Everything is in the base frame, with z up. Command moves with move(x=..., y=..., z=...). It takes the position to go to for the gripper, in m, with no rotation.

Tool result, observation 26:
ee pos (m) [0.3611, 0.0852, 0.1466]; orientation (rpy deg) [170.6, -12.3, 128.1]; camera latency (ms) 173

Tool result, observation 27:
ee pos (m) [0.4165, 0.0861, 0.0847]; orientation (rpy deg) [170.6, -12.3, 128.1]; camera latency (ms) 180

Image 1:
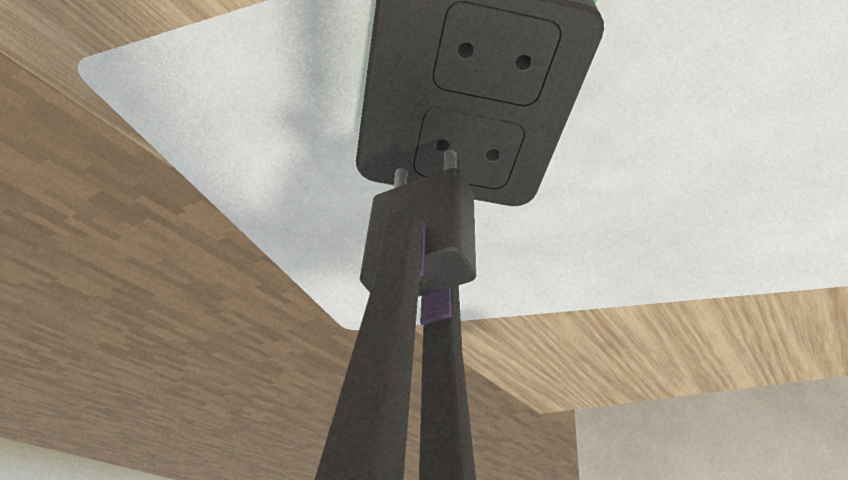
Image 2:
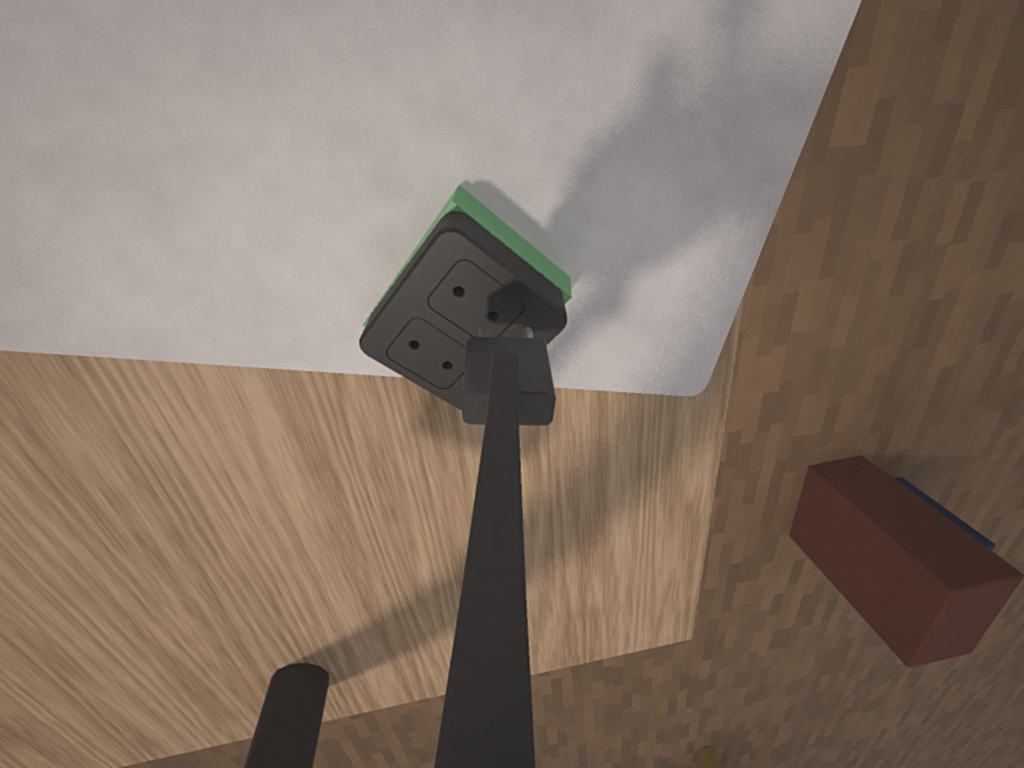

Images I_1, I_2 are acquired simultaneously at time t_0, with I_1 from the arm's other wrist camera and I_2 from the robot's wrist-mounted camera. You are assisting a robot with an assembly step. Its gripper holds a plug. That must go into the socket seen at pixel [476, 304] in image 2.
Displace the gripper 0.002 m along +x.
move(x=0.4185, y=0.0861, z=0.0847)
